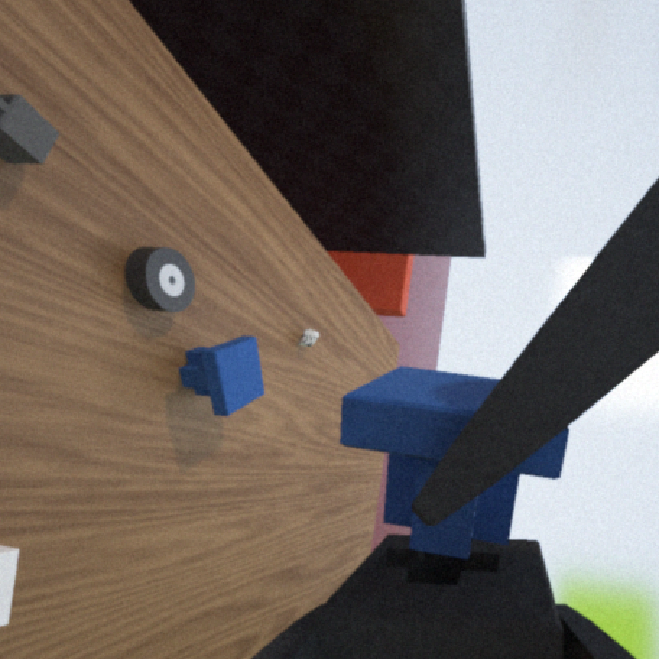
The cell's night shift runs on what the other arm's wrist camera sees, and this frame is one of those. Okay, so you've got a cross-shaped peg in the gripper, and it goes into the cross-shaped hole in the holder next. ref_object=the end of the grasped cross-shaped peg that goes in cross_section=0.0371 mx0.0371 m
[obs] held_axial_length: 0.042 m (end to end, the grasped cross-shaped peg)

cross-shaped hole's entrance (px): (438, 559)
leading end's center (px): (448, 520)
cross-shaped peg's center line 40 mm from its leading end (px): (464, 395)
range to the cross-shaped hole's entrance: 13.9 cm
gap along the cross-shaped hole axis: 12 mm
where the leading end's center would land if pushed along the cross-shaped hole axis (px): (448, 560)
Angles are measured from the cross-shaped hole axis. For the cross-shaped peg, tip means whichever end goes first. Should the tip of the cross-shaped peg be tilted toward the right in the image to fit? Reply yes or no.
yes
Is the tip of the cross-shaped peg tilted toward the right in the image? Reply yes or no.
no
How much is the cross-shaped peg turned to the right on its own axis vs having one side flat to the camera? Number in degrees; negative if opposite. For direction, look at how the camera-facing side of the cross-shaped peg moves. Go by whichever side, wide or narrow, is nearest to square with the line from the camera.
-5
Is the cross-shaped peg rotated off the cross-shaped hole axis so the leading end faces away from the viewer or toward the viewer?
away
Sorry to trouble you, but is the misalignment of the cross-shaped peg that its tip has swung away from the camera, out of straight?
Yes
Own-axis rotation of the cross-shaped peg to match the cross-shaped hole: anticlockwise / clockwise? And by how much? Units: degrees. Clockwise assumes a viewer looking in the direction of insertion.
0°
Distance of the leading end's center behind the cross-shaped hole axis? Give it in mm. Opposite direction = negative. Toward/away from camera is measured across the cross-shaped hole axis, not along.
-1
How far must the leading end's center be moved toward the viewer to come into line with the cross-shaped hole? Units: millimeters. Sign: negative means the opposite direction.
-1
